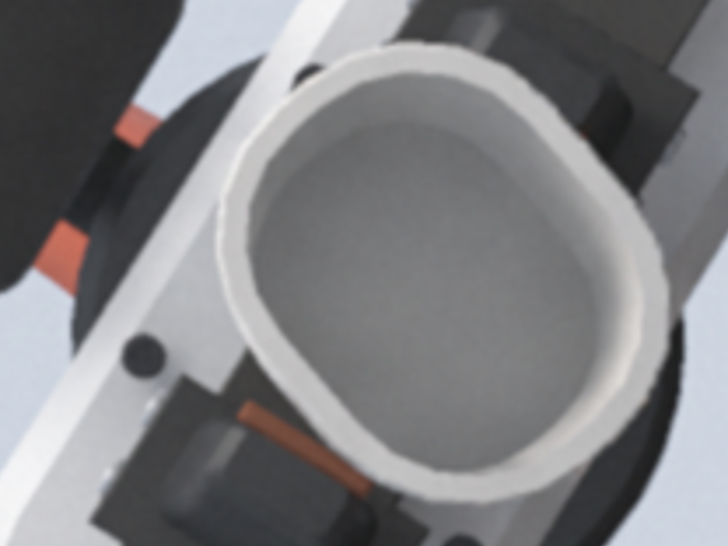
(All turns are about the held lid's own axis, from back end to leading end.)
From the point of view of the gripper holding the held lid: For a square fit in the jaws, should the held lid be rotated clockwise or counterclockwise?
clockwise
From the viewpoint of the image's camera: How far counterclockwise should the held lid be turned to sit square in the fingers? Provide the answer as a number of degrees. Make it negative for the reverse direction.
17.4
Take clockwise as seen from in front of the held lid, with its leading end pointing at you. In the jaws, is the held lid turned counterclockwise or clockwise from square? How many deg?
clockwise, 17.4 degrees
